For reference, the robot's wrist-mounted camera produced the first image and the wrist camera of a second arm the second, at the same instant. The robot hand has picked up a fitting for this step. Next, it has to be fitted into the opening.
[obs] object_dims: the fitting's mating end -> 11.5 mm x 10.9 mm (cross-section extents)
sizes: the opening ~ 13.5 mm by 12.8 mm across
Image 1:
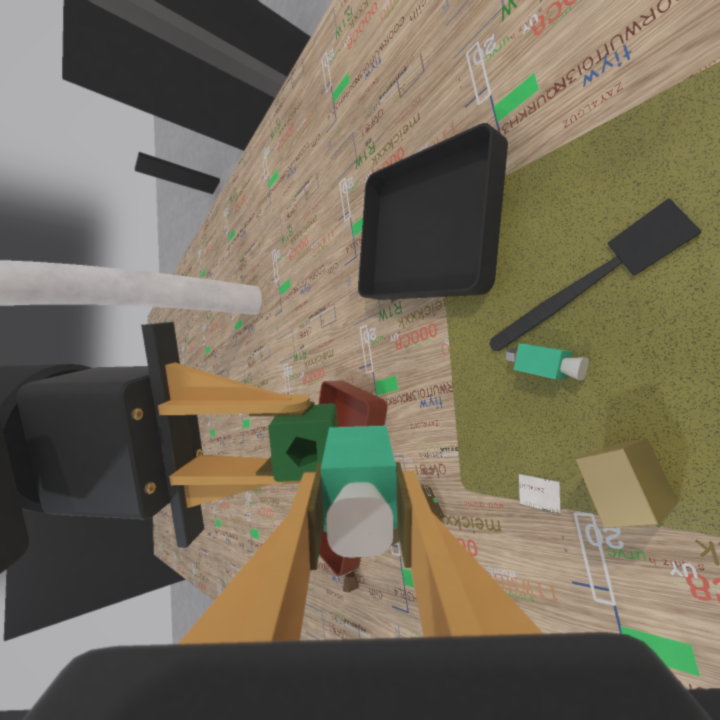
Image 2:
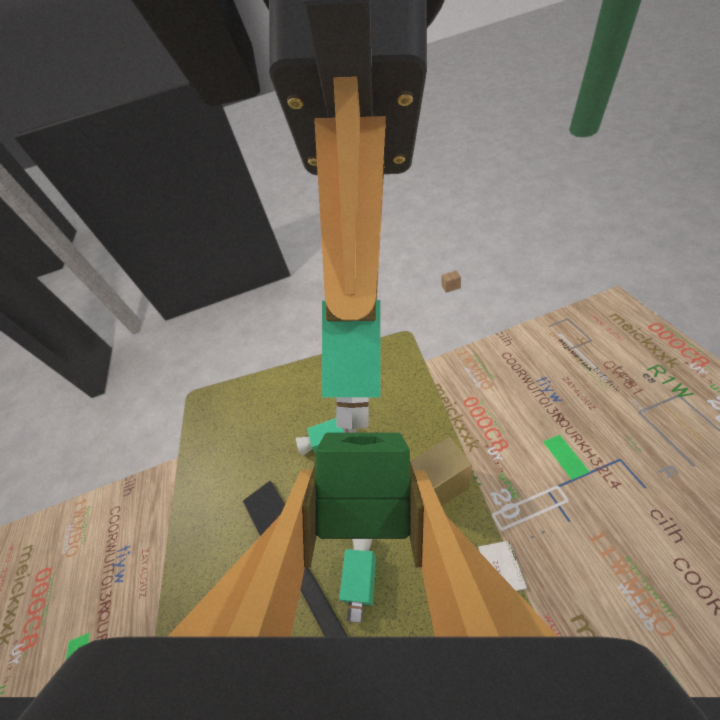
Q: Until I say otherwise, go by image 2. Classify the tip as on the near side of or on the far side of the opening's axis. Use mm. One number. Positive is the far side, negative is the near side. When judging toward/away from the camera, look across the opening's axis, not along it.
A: 23
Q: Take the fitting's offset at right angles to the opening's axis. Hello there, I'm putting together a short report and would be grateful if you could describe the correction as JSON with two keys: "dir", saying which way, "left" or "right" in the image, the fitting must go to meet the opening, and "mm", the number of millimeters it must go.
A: {"dir": "right", "mm": 3}
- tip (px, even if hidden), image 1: (358, 439)
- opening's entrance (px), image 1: (302, 451)
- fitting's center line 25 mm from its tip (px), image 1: (359, 468)
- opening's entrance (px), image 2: (362, 440)
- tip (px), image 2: (352, 426)
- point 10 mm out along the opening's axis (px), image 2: (362, 406)
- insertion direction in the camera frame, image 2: [0.00, 1.00, -0.01]
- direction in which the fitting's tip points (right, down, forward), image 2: [0.00, 1.00, -0.01]
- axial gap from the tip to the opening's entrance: 0 mm
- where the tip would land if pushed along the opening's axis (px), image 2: (352, 427)
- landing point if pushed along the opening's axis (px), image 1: (358, 439)
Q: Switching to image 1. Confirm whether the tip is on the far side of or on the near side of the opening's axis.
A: near side
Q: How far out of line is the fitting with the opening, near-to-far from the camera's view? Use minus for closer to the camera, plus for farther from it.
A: -9 mm
